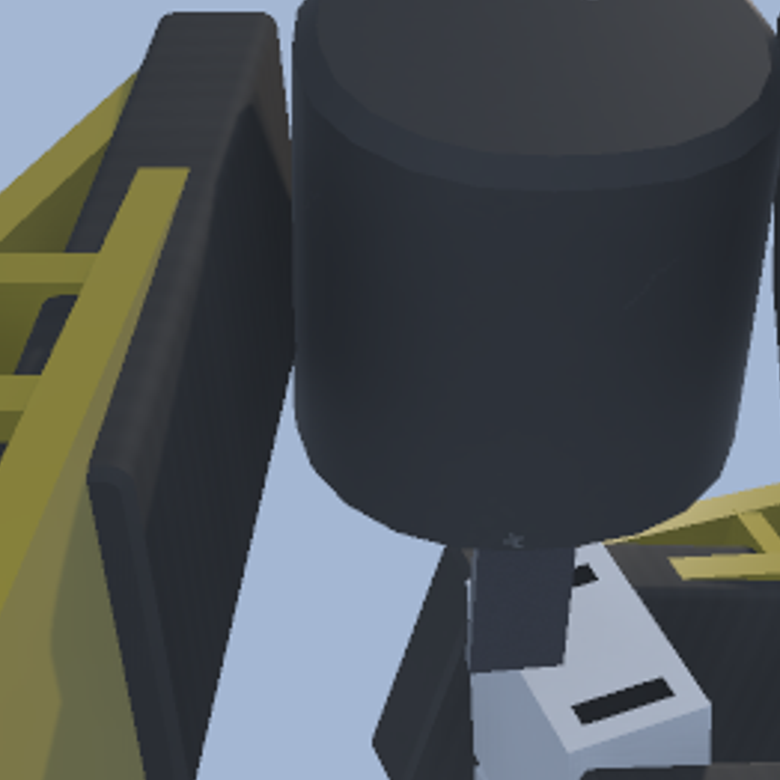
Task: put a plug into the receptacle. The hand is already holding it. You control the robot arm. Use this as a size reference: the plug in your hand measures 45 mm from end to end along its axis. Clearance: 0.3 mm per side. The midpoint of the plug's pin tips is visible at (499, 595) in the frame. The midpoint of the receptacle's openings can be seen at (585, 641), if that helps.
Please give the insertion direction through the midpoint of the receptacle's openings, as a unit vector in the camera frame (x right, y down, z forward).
[-0.02, 0.82, 0.57]
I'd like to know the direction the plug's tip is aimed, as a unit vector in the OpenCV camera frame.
[-0.11, 0.77, 0.62]
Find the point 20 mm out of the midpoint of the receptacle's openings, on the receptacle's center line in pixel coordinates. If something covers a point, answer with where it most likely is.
(584, 412)
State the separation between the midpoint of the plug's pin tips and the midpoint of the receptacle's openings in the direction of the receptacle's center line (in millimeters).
4.0 mm
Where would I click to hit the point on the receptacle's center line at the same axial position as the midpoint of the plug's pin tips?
(585, 598)
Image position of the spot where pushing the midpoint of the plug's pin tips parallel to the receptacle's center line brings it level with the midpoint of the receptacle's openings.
(501, 638)
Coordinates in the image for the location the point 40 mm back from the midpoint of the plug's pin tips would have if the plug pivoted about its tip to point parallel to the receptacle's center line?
(482, 81)
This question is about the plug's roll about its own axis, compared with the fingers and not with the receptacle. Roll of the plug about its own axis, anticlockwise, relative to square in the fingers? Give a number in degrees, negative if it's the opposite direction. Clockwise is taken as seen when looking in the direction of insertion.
12
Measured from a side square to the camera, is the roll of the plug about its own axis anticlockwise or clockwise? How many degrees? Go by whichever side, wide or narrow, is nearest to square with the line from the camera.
anticlockwise, 12°
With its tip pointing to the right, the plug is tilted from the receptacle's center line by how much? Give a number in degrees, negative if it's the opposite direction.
-5
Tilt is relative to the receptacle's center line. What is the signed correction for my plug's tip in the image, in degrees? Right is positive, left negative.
5°
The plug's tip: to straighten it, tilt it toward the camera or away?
Toward, by 4°.
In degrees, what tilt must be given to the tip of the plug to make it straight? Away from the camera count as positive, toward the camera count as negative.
-4°
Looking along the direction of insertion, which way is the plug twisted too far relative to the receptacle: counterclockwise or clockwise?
clockwise
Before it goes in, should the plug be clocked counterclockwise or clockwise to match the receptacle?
counterclockwise
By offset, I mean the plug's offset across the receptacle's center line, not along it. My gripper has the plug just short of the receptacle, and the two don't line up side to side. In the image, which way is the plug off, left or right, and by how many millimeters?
Left, 5.8 mm
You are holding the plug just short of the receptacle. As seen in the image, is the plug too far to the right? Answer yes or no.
No
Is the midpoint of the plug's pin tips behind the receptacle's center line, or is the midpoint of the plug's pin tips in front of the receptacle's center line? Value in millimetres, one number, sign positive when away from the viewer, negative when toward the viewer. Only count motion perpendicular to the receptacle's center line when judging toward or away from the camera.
0.5
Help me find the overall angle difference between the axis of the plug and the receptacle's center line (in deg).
6°
